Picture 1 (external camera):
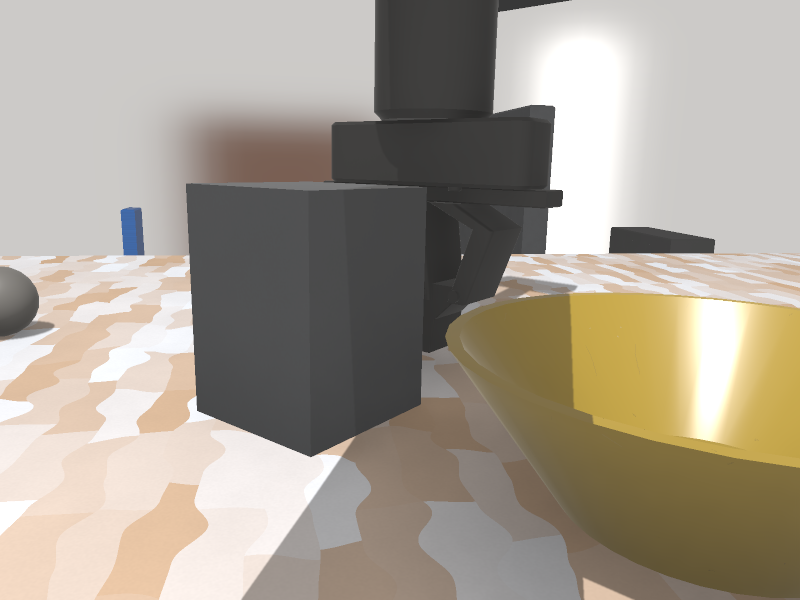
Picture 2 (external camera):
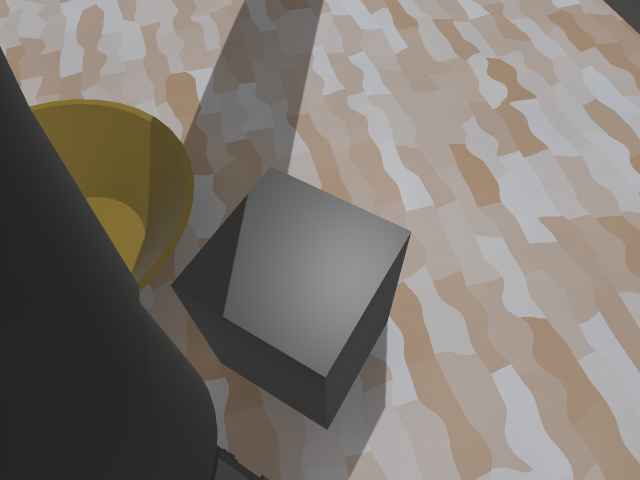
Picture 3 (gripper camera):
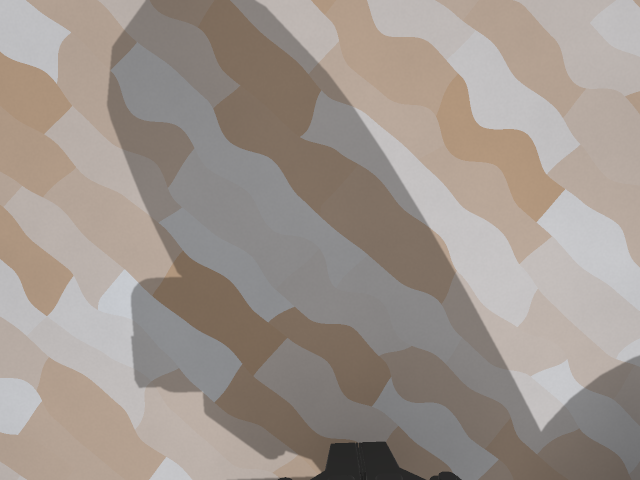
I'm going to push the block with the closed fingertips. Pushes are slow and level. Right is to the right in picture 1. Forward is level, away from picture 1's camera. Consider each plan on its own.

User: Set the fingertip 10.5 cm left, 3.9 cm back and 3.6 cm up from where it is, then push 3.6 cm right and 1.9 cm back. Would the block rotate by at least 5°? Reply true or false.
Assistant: true

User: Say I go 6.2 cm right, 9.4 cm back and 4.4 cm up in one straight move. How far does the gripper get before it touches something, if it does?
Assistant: About 5.4 cm
